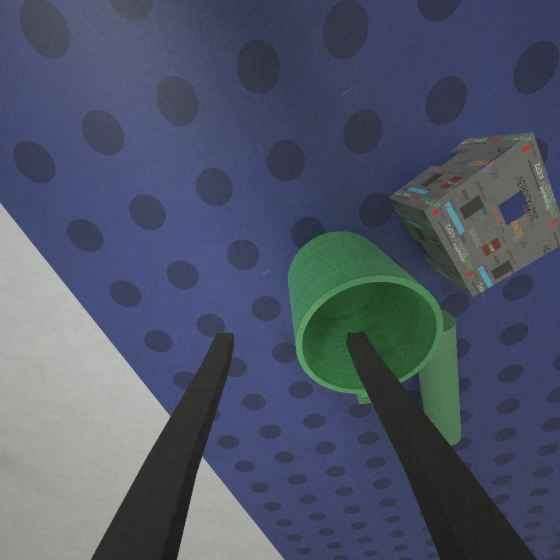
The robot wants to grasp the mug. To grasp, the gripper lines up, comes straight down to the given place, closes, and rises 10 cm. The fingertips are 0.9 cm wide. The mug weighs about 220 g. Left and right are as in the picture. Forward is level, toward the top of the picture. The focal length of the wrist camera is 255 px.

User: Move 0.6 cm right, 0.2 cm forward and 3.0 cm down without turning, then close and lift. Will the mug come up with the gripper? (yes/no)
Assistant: yes

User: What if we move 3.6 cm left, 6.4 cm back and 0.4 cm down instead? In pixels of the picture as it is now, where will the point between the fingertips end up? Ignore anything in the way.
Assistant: (236, 410)

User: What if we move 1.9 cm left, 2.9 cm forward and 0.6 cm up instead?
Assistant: (254, 301)

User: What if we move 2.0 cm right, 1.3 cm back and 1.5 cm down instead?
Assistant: (318, 339)
